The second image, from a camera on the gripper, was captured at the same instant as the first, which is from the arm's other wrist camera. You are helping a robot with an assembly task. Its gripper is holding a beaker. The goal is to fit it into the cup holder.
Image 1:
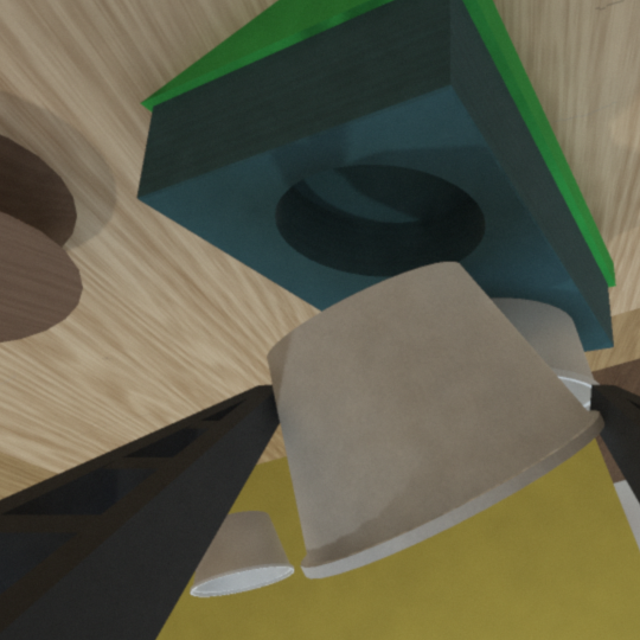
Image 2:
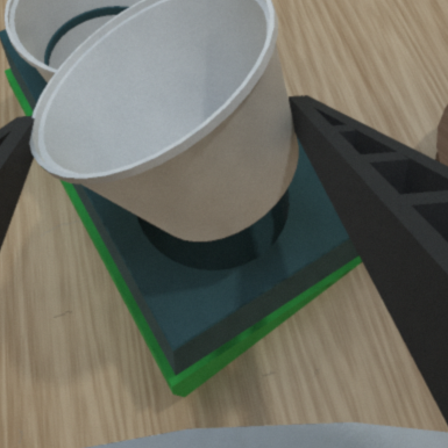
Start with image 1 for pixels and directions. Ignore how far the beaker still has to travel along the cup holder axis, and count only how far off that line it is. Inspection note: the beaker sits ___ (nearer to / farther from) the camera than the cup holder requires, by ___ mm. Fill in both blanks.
Nearer to, 5.1 mm

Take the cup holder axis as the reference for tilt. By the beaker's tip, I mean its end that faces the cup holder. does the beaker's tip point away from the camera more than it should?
no

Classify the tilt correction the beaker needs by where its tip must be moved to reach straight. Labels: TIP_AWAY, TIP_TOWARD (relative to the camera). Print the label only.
TIP_AWAY

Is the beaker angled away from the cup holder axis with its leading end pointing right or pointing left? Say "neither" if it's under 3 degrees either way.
left

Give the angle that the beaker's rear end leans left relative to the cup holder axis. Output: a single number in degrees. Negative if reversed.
-28
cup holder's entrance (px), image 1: [381, 229]
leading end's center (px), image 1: [366, 314]
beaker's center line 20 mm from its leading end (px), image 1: [411, 405]
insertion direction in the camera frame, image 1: [0.00, -0.95, 0.32]
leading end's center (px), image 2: [223, 170]
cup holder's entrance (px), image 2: [212, 195]
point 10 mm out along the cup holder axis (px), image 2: [212, 177]
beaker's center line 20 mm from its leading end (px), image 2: [185, 119]
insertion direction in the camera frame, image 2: [-0.01, 0.65, 0.76]
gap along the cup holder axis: 22.2 mm
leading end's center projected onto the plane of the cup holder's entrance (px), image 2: [220, 211]
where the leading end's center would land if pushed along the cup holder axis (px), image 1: [370, 216]
